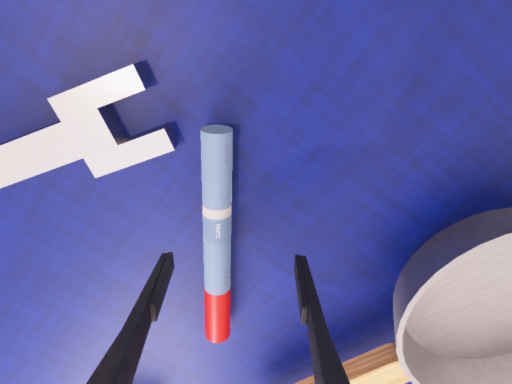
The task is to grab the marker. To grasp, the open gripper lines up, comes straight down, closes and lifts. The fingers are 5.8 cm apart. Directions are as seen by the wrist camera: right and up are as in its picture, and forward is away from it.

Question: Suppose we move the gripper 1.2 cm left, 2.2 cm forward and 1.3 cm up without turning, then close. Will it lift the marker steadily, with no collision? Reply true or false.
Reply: false

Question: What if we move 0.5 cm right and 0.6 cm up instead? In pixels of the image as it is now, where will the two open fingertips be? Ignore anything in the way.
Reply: (185, 247) and (305, 249)

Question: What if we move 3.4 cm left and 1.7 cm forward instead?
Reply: (116, 253) and (226, 255)

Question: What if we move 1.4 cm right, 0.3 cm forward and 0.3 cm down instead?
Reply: (203, 263) and (321, 265)

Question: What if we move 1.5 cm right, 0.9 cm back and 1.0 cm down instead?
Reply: (201, 284) and (328, 286)

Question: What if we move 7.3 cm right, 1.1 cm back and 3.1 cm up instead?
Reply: (330, 195) and (458, 198)

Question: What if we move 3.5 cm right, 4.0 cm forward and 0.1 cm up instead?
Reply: (248, 245) and (346, 247)

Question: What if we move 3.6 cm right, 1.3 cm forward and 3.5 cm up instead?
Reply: (249, 187) and (361, 189)
